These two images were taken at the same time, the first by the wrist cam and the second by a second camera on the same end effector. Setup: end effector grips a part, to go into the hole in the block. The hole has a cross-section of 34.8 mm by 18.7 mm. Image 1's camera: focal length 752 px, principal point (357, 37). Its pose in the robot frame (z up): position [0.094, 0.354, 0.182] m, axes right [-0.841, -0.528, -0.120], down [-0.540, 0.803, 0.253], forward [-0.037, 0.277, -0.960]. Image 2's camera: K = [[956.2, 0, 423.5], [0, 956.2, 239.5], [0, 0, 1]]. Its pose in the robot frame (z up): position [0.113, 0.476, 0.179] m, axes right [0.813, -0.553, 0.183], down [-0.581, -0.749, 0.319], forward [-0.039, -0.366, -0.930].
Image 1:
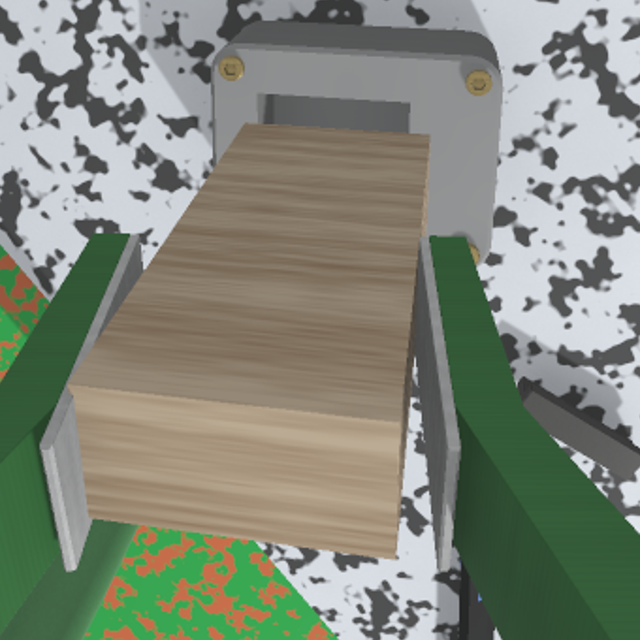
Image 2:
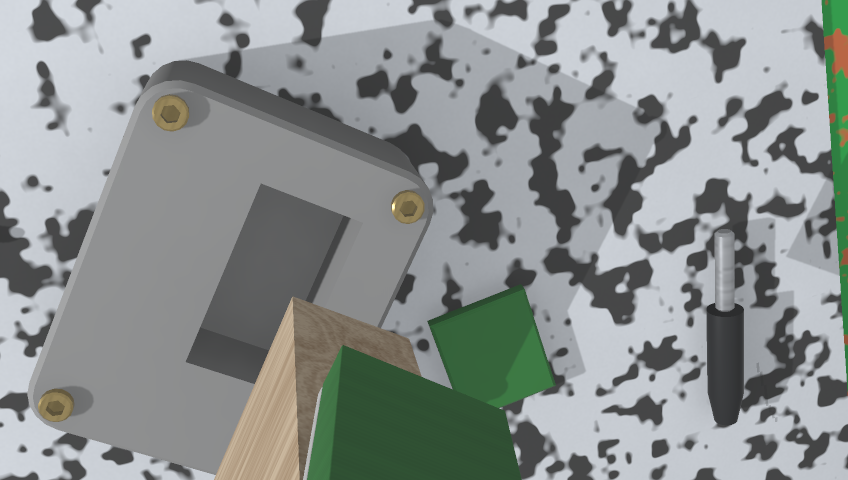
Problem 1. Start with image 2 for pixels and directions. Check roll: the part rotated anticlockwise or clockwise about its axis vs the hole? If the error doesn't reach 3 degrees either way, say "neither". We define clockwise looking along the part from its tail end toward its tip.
neither
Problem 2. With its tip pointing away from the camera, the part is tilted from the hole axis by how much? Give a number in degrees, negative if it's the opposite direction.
2
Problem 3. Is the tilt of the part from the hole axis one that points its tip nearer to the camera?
no
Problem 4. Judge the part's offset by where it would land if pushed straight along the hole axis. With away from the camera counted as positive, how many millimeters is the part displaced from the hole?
7.7 mm
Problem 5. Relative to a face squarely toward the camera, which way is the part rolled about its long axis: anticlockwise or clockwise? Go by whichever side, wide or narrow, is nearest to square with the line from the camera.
clockwise
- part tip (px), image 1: (336, 172)
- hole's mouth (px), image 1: (332, 136)
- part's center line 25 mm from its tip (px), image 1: (309, 249)
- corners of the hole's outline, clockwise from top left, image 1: (257, 93), (410, 102), (406, 180), (258, 169)
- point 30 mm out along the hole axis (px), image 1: (308, 196)
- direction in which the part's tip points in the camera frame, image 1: [0.14, -0.30, 0.94]
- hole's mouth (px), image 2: (273, 292)
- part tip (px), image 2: (306, 419)
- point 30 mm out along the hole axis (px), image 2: (281, 369)
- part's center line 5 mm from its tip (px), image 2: (307, 436)
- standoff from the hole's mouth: 31.5 mm
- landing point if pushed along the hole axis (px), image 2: (293, 331)
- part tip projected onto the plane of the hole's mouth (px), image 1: (356, 113)
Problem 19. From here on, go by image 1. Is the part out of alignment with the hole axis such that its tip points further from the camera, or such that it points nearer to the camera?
nearer
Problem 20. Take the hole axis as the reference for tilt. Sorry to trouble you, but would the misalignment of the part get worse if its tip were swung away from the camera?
No
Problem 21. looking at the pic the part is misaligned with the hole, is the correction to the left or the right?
to the left
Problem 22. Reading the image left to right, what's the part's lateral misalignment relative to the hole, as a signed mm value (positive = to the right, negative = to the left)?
+3.4 mm
